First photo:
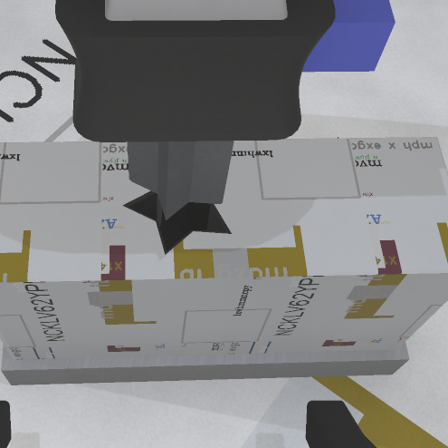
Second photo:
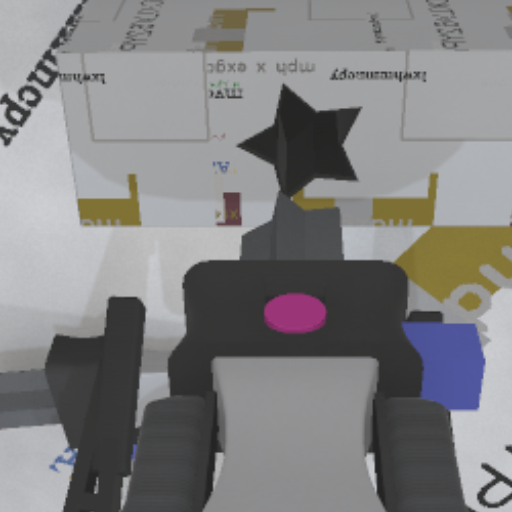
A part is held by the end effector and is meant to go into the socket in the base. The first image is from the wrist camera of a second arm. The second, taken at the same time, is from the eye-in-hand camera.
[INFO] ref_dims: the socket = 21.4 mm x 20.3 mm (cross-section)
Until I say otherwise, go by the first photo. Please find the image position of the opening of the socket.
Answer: (181, 204)

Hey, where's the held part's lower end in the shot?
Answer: (179, 181)

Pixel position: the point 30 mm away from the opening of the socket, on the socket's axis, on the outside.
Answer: (189, 110)

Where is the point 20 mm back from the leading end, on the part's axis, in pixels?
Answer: (184, 106)

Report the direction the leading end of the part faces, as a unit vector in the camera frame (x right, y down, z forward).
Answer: [-0.03, 0.47, 0.88]

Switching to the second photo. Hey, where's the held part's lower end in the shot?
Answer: (295, 233)

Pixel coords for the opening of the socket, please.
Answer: (304, 145)

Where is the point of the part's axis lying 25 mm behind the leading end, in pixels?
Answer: (295, 319)

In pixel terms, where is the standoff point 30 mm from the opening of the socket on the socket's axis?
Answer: (305, 228)

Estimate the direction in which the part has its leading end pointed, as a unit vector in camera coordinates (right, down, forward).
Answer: [0.03, -0.57, 0.82]

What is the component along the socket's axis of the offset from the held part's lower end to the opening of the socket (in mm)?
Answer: 19.4

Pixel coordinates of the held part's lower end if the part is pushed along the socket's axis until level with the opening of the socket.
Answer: (295, 180)

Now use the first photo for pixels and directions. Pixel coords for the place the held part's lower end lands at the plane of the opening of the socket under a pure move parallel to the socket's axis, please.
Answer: (175, 234)

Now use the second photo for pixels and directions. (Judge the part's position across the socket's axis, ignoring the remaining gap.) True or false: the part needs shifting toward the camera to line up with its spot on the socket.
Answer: True

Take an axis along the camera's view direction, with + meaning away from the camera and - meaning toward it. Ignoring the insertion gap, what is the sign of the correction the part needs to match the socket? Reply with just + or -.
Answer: -

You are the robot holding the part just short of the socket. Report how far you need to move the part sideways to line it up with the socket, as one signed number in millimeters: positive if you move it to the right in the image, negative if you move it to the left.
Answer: +1.6 mm

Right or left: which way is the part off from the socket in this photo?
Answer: It's off to the left.

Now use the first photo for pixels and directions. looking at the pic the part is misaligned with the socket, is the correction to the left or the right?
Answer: to the right

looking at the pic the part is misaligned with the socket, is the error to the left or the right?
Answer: to the left
